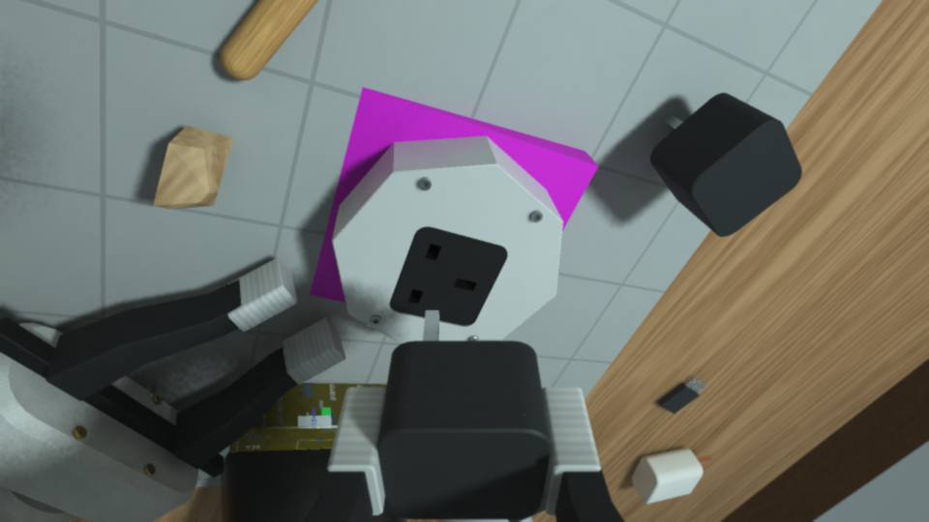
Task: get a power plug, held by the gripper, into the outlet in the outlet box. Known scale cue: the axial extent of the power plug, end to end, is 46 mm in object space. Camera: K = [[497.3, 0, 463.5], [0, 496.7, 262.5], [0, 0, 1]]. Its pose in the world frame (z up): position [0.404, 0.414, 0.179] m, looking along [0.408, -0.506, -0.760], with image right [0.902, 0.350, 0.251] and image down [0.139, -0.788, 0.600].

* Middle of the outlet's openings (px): [447, 280]
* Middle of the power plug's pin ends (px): [464, 343]
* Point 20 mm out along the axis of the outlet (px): [451, 313]
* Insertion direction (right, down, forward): [-0.10, -0.57, 0.82]
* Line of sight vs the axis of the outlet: 37°
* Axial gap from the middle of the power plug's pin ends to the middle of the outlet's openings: 41 mm
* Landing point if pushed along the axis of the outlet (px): [453, 268]
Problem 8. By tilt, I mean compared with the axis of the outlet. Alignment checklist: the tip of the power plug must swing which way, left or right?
left
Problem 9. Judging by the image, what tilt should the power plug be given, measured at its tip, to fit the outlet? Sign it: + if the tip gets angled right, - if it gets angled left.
-6°
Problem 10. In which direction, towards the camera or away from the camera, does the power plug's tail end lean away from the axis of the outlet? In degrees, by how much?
0°
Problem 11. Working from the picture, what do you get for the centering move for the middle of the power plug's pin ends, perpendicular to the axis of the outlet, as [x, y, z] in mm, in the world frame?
[-0.1, -6.0, 0.0]
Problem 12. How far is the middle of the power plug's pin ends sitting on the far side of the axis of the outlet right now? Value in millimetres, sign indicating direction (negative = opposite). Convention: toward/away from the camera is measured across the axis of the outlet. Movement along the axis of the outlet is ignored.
-5
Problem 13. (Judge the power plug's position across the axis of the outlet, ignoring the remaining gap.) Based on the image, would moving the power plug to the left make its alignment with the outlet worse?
No
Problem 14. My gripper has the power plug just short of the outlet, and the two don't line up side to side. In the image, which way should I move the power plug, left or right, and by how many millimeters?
Left, 3 mm
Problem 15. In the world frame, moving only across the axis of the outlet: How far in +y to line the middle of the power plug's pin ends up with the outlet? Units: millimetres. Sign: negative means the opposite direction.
-6
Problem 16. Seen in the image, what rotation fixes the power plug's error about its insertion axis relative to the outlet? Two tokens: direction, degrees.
clockwise 21
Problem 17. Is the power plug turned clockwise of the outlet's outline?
No.
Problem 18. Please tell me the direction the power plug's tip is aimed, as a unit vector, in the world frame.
[0.25, 0.04, -0.97]
